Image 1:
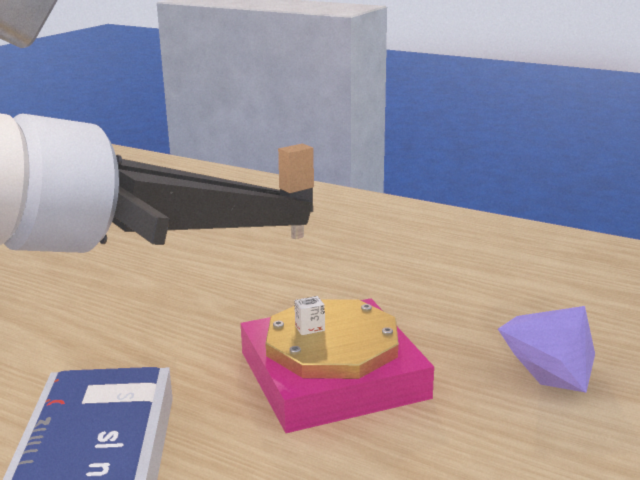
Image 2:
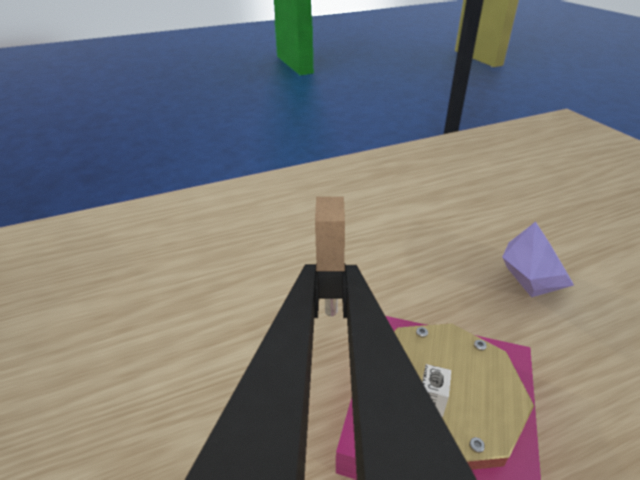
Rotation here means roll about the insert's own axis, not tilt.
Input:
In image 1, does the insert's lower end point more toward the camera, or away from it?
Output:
Away
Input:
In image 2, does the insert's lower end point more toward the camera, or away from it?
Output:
Away
